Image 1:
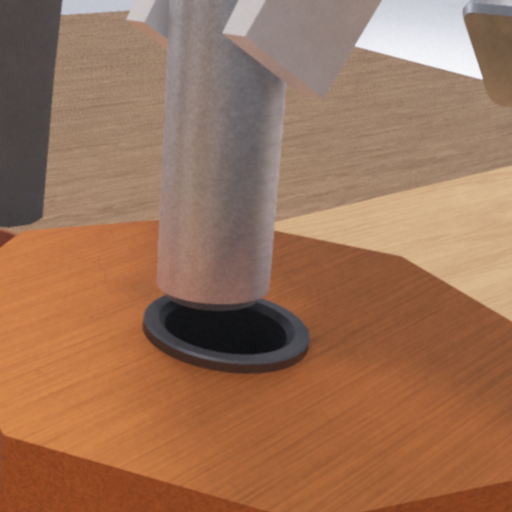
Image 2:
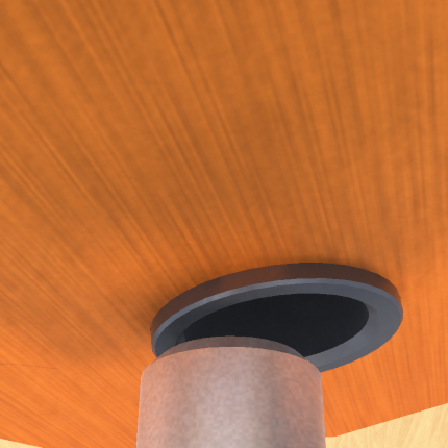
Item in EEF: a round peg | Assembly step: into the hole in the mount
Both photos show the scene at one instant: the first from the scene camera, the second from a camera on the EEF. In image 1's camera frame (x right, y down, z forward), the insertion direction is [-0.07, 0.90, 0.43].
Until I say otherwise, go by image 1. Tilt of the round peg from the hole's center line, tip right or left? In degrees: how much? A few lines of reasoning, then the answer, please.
Tip at (211, 295)
50 mm back along its center line: (229, 20)
If it were straight, that would be at (251, 25)
The difference has a component of 22.5 px left
At about 5.94 px/mm, that's 22.5 / 5.94 = 3.8 mm
Its rear end leans asin(3.8 / 50) = 4° that way, so its tip points right
Answer: Right, 4°
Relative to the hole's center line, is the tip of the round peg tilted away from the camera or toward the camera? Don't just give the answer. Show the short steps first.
Tip at (211, 295)
50 mm back along its center line: (229, 20)
If it were straight, that would be at (251, 25)
The difference has a component of 4.0 px away from the camera
At about 1.03 px/mm, that's 4.0 / 1.03 = 3.9 mm
Its rear end leans asin(3.9 / 50) = 4° that way, so its tip points toward the camera
Answer: Toward
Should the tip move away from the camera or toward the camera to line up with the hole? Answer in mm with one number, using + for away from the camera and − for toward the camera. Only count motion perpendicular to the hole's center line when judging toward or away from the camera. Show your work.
Image 1: tip at (211, 295), hole at (226, 322)
Image 2: tip at (231, 363), hole at (278, 339)
Let g be the gap along the axis, d the offset away from image 1's camera, and s the offset to the right in image 1
s ≈ -3.4 mm
In image 1 it looks 4.7 mm out along the axis: 0.91 g + 0.42 d = 4.7
In image 2 it looks 2.0 mm out along the axis: 0.93 g - 0.28 d - 0.24 s = 2.0
Solving: g = 2.8 mm, d = 5.1 mm
Answer: -5.1
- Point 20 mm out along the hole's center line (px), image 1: (242, 221)
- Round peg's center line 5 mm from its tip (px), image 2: (231, 406)
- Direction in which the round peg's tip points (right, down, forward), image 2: [0.00, -0.82, 0.58]
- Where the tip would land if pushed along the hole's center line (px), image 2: (228, 341)
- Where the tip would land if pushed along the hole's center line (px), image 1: (209, 308)
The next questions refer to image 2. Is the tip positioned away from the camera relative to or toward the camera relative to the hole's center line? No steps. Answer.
Toward
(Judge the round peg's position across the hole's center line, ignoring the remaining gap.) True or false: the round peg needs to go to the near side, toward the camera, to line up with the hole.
False
